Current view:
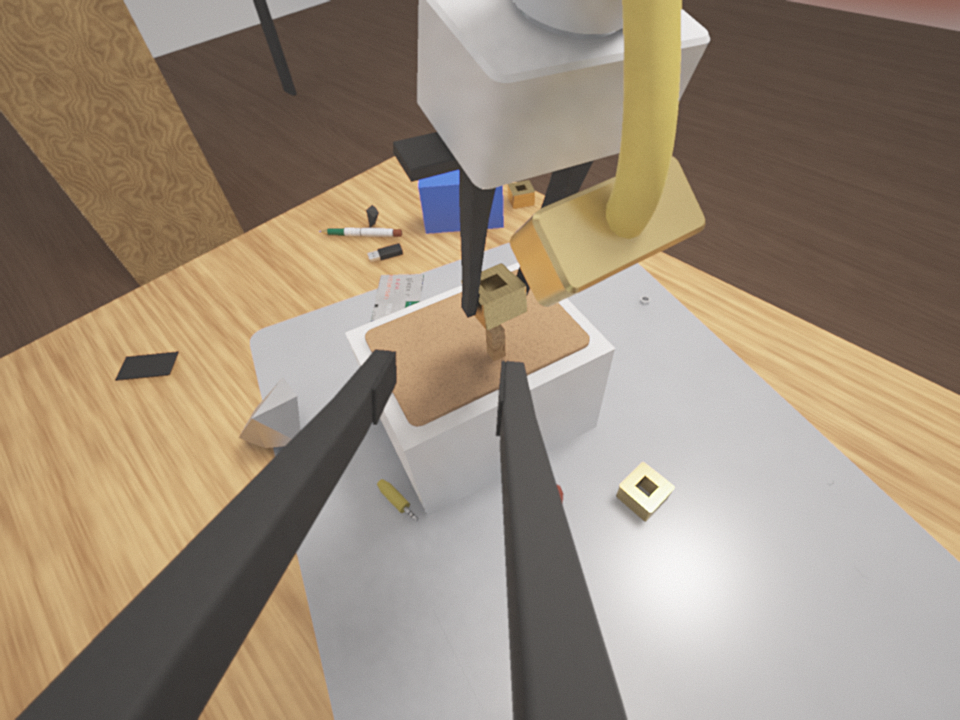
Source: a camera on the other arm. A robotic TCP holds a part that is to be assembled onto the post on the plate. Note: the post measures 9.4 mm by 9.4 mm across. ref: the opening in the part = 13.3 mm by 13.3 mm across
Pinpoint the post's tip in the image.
(494, 325)
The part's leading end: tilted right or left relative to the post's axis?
right
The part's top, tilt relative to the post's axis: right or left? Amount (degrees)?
4 degrees left
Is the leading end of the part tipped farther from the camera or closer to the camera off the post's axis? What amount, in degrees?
5 degrees closer
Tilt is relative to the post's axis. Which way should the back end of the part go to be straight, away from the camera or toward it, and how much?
Toward the camera, 5 degrees.
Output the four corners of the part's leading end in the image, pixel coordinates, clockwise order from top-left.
(464, 305), (504, 287), (528, 311), (486, 331)
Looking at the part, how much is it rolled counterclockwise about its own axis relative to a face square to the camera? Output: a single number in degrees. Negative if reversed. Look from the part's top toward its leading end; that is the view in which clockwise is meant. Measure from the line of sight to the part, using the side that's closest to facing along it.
+24
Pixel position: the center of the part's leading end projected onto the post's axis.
(494, 307)
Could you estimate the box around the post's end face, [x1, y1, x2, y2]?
[488, 321, 501, 330]
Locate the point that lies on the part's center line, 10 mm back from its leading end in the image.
(494, 295)
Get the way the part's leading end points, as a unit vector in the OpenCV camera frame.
[0.13, 0.68, 0.72]
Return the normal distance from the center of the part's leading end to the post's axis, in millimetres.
1
